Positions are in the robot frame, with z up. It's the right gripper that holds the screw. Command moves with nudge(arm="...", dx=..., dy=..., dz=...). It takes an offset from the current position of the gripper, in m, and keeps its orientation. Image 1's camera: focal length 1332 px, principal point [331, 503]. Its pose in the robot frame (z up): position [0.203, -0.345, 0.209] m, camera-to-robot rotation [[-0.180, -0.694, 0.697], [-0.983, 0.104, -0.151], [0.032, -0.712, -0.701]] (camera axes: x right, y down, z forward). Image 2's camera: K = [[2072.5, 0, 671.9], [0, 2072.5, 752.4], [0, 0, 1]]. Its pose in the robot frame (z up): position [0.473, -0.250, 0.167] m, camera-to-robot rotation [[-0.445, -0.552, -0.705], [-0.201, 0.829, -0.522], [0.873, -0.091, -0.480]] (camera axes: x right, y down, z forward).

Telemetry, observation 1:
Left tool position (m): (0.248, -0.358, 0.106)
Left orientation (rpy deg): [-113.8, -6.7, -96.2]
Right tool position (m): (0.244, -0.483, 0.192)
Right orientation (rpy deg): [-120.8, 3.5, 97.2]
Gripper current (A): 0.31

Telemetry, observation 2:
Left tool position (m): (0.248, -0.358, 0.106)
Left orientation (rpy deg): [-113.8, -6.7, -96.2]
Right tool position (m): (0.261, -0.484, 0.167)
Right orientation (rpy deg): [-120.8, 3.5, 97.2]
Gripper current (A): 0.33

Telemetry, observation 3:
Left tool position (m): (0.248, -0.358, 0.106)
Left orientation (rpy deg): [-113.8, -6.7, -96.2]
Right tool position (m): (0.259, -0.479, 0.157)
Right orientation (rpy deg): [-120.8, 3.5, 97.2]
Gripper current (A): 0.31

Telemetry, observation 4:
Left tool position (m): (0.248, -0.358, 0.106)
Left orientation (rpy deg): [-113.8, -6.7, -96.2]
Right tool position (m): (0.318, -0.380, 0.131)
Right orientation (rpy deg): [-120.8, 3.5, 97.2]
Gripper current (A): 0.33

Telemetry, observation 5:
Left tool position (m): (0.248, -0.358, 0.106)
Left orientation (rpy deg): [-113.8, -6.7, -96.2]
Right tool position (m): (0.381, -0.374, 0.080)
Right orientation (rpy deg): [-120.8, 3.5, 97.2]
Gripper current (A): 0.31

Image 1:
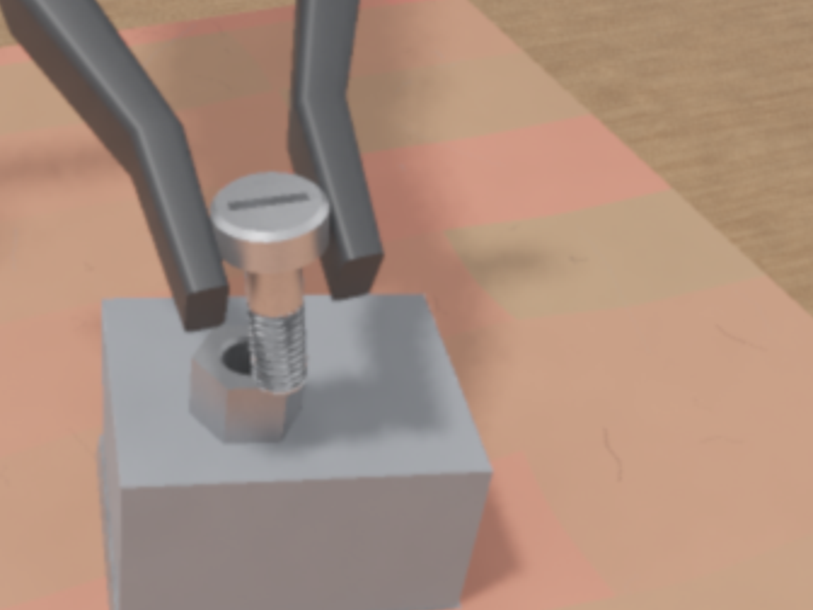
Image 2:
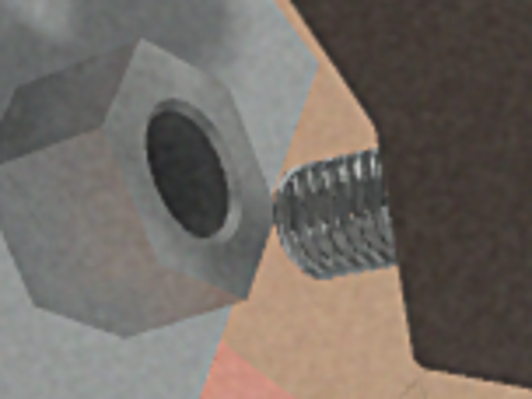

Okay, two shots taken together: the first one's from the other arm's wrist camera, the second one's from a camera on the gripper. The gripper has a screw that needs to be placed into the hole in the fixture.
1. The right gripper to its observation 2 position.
nudge(arm="right", dx=-0.120, dy=-0.110, dz=0.087)
